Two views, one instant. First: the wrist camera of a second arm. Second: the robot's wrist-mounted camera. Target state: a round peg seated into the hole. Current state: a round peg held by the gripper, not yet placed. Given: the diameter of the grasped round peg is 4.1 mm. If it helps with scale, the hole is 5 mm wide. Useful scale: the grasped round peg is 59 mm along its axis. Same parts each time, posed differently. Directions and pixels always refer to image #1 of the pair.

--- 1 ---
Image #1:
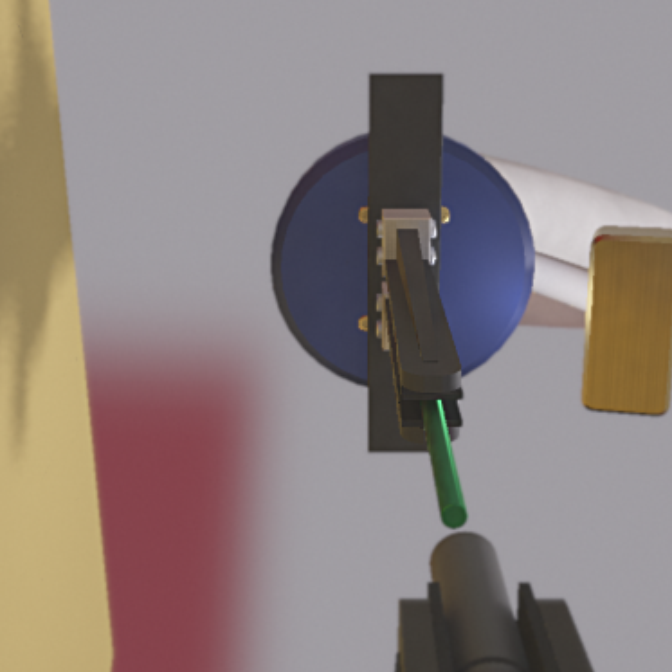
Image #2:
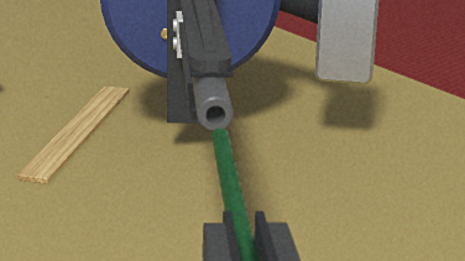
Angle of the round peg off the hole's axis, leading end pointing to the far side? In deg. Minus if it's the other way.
0
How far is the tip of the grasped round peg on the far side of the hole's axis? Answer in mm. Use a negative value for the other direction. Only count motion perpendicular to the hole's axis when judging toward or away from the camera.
0
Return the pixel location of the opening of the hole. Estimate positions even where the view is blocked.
[463, 561]

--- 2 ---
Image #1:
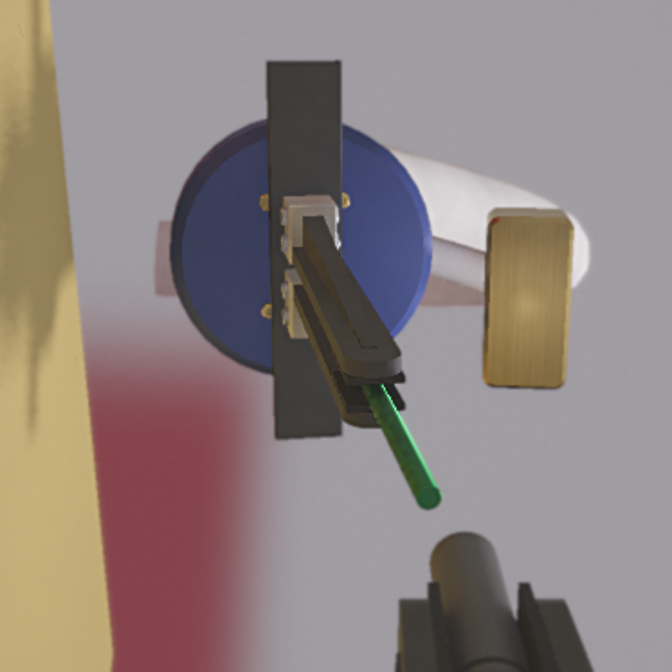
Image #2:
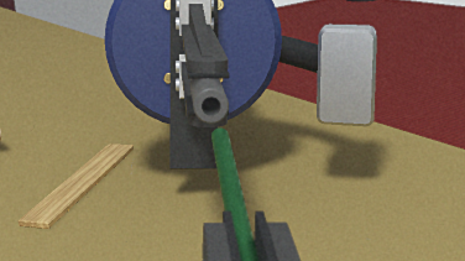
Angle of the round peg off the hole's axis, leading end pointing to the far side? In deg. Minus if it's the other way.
3
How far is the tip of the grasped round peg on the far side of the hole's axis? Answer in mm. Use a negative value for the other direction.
-2
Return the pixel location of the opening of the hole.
[463, 561]

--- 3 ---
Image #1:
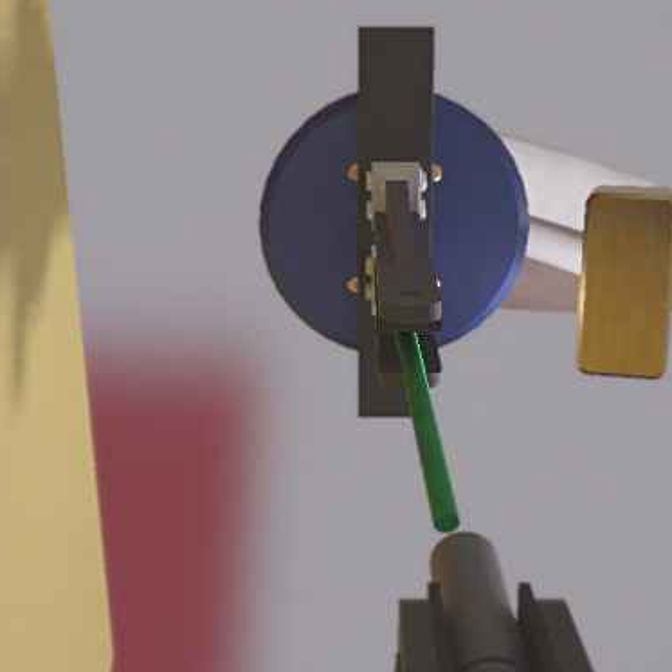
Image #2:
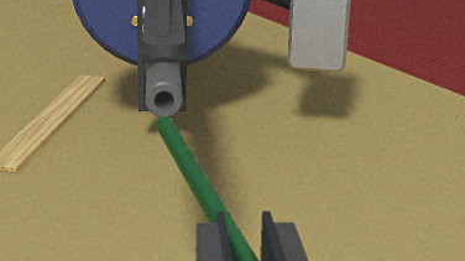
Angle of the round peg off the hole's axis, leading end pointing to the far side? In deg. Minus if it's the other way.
15
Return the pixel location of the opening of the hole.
[463, 561]

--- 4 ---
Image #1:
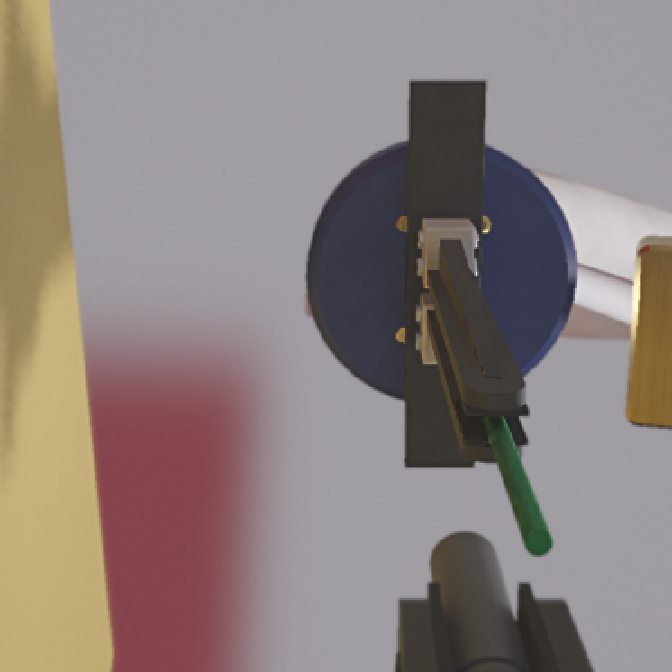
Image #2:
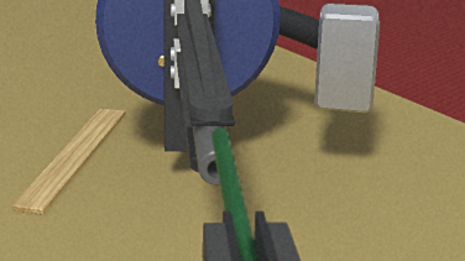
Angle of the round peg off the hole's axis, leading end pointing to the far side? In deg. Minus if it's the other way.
-1
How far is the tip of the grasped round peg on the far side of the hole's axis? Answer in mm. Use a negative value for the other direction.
3
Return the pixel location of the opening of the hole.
[463, 561]

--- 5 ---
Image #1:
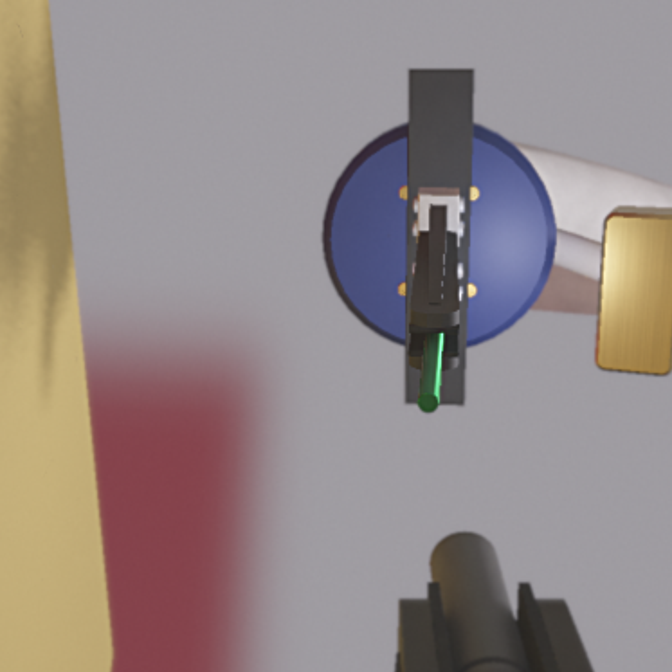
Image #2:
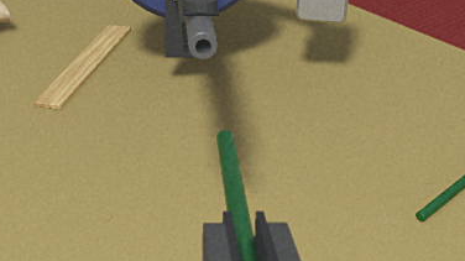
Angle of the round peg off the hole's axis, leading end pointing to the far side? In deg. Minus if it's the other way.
-2
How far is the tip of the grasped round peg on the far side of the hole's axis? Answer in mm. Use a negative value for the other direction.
-2
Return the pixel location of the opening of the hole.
[463, 561]

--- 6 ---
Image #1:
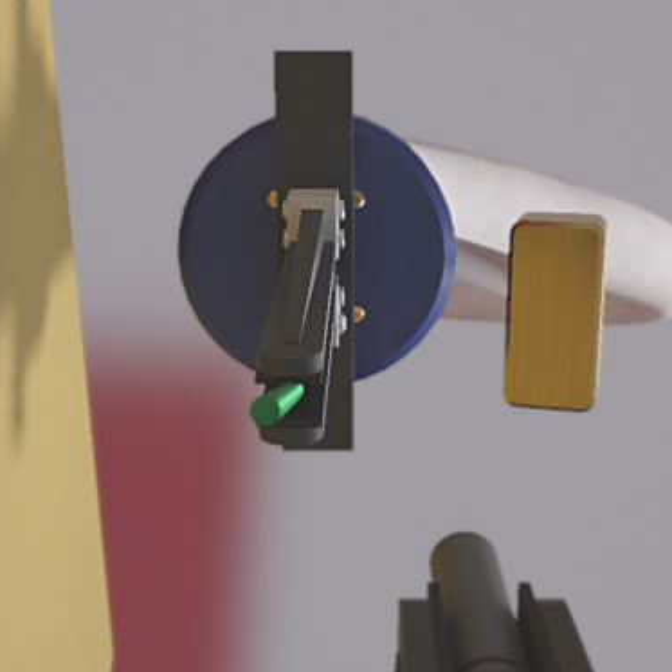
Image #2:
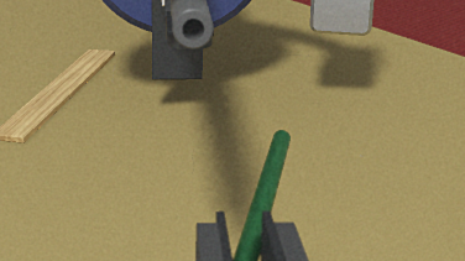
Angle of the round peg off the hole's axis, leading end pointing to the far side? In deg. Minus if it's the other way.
-16
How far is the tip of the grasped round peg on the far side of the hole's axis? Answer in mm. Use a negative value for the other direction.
-21
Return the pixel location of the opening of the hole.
[463, 561]
